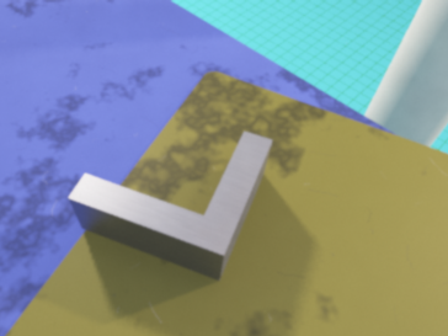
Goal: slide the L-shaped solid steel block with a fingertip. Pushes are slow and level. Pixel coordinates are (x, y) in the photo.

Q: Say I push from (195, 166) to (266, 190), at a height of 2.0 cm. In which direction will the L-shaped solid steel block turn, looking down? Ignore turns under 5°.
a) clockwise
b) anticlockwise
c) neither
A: a
